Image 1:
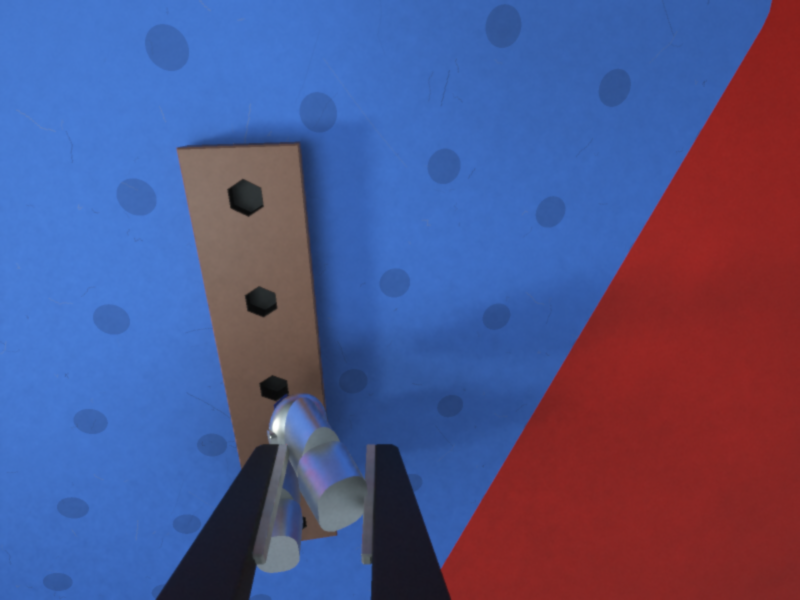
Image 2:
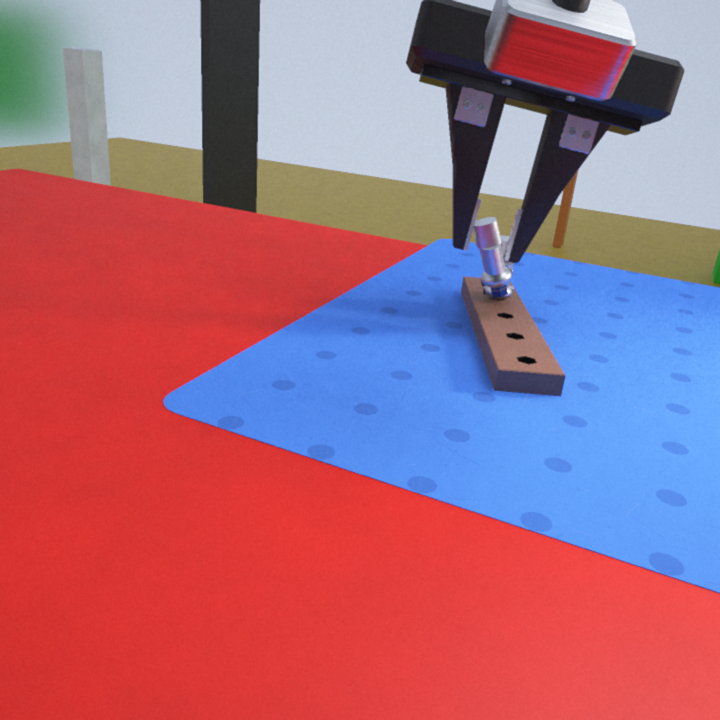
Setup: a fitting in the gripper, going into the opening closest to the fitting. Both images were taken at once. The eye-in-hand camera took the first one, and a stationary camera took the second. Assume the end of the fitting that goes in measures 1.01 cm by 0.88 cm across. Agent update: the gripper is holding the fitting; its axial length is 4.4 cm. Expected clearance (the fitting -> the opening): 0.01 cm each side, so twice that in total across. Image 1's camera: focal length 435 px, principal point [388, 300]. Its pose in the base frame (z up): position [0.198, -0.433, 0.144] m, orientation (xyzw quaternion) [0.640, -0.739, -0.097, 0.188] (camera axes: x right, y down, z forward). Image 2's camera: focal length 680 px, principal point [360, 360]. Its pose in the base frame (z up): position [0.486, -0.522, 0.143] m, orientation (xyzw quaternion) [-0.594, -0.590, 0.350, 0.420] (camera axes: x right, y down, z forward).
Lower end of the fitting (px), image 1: [287, 406]
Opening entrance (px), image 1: [274, 388]
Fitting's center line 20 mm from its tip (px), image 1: [309, 443]
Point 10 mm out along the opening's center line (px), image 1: [271, 405]
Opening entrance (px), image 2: [505, 315]
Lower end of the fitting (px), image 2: [500, 294]
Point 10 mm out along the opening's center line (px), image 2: [508, 299]
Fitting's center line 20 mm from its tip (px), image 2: [493, 262]
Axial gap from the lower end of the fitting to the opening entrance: 13.1 mm
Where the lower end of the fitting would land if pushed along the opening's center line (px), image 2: [496, 315]
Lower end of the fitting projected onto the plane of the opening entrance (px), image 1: [289, 383]
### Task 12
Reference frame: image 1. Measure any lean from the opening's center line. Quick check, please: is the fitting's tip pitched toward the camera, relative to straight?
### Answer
No
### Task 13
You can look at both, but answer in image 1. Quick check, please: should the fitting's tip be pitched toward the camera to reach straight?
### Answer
Yes
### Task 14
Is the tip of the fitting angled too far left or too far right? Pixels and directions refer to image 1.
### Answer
Too far left
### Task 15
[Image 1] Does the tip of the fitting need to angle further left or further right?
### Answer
Further right
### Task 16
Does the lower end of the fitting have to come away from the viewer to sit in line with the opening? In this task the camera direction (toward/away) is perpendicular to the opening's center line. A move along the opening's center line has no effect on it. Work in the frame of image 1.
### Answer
Yes
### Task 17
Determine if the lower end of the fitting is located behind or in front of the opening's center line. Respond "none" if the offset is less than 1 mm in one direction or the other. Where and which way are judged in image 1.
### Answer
In front
